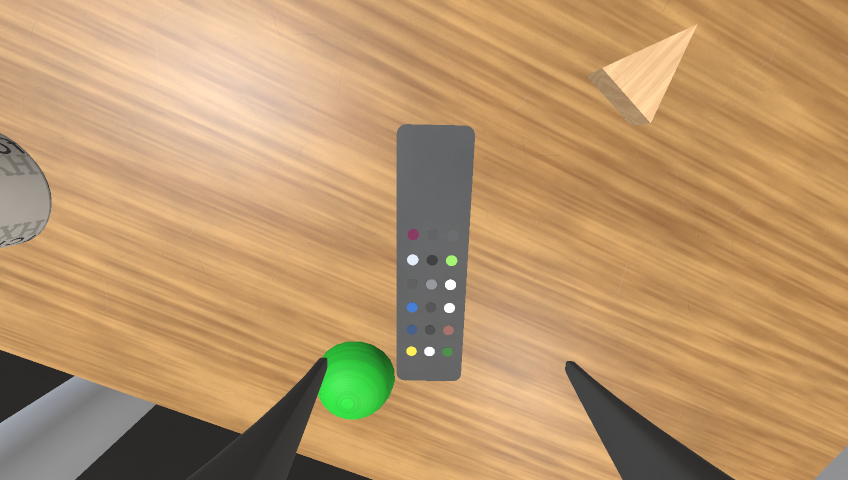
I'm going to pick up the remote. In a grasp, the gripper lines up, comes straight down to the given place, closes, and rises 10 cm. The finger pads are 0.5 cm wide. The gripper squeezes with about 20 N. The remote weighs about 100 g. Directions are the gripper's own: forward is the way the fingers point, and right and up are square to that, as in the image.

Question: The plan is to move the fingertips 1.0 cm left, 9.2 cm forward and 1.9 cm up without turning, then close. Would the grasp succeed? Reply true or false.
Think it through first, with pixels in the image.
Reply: Open fingertips: (351, 246) and (492, 249)
Their height above the table: 0.9 cm
Way in: clear.
The fingers overlap it by 0.9 cm from their tips.
Width at the pads: 4.4 cm
Once gripped, the pads press on it head-on.
Weight: about 100 g
Center of mass: (431, 261), 0.9 cm horizontally from the middle of where it's gripped
The pads can hold that.
Answer: true
